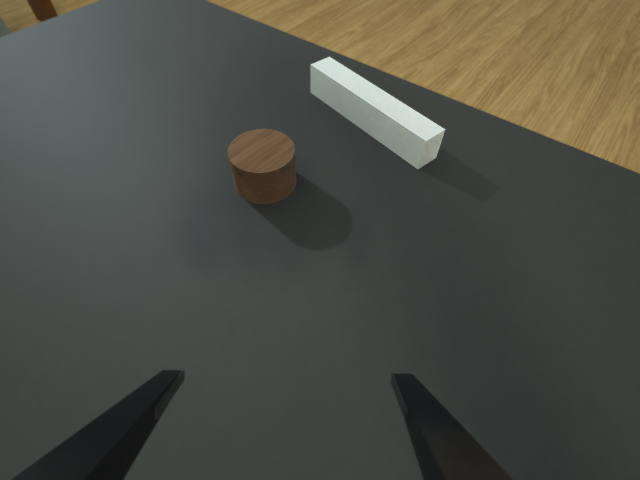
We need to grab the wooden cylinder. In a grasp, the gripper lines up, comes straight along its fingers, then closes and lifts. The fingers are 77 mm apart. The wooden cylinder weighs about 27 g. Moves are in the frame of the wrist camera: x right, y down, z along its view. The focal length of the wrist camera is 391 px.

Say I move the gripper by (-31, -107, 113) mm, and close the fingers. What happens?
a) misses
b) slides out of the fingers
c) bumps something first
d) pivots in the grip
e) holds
e

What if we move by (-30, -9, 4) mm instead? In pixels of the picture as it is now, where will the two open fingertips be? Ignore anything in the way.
(109, 347) and (310, 350)
